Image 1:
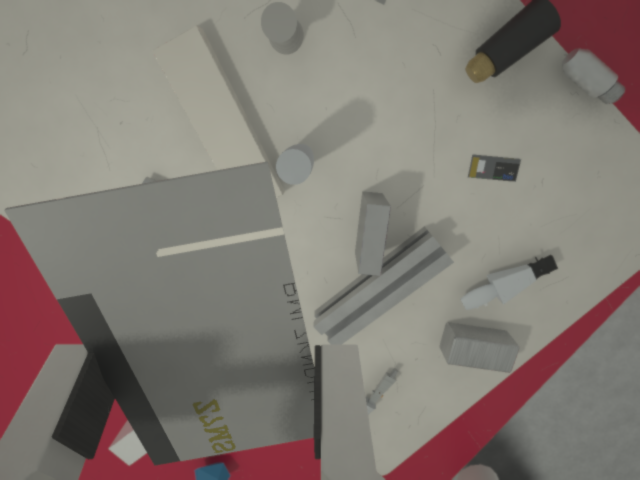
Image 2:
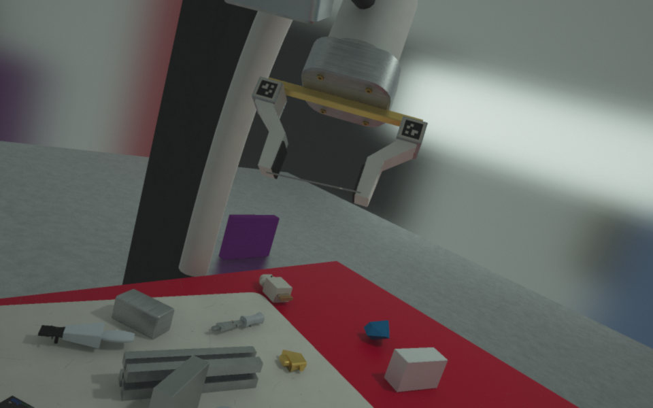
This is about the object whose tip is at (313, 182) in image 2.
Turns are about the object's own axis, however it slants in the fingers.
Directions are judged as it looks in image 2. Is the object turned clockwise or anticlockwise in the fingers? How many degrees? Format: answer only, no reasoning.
4.6° anticlockwise
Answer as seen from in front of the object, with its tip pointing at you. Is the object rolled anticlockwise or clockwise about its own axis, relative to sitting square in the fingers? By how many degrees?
4.6° anticlockwise
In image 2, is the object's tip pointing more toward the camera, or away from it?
Toward
